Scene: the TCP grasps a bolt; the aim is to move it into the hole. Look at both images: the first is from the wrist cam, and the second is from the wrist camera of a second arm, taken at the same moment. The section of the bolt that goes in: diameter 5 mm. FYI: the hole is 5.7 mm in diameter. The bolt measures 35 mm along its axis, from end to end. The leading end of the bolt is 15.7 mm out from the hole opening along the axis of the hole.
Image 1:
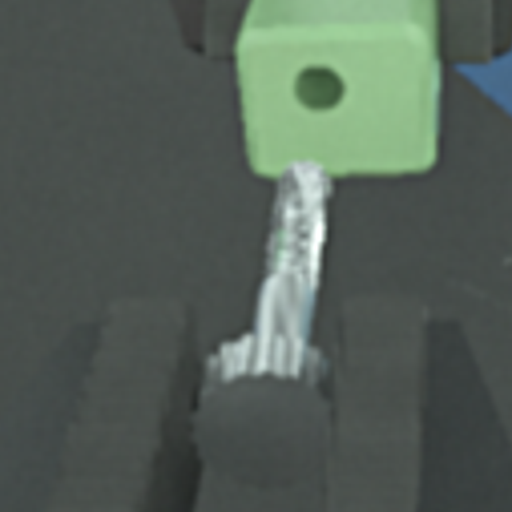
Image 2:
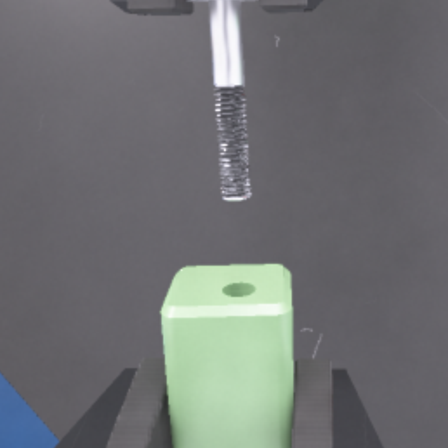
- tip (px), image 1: (304, 180)
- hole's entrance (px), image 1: (318, 88)
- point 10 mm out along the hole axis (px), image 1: (309, 133)
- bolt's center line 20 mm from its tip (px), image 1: (285, 307)
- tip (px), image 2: (236, 197)
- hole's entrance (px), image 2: (239, 289)
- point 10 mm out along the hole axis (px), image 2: (236, 234)
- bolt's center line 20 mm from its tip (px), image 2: (228, 73)
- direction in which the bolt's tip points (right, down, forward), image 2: [0.02, 0.96, 0.27]
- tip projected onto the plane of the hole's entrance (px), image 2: (239, 284)
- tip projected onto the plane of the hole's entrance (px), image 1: (320, 105)

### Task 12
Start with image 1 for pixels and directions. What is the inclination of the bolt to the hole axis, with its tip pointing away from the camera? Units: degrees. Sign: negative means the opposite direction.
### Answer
-1

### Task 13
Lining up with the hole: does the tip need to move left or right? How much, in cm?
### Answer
0.05 cm left

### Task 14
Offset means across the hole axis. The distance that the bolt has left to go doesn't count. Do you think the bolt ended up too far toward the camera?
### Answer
No

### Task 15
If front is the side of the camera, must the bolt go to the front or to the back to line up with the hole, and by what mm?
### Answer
To the front, 2.1 mm.
